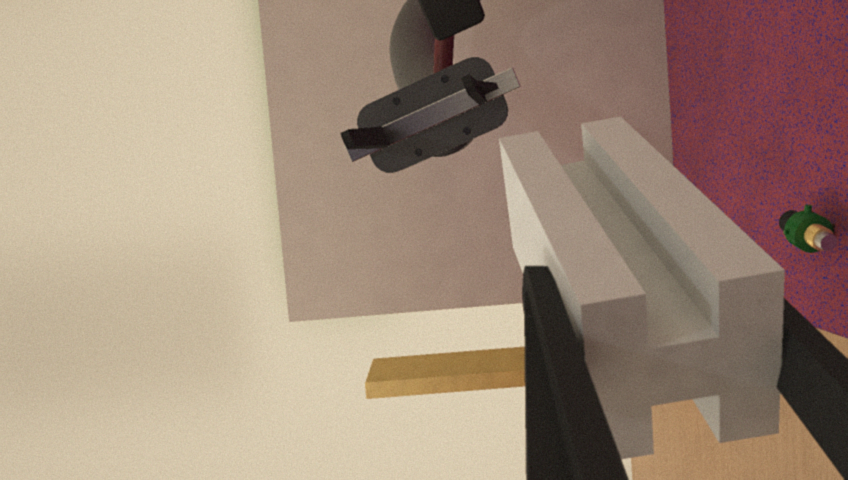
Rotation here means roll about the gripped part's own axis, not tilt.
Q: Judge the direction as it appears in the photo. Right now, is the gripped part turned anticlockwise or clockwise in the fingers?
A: anticlockwise

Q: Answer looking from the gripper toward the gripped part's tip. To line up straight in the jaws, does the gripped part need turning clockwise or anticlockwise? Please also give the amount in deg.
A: clockwise, 10 degrees

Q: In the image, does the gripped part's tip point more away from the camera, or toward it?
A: away

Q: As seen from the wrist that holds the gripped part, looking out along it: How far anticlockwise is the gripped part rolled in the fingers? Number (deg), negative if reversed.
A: 10
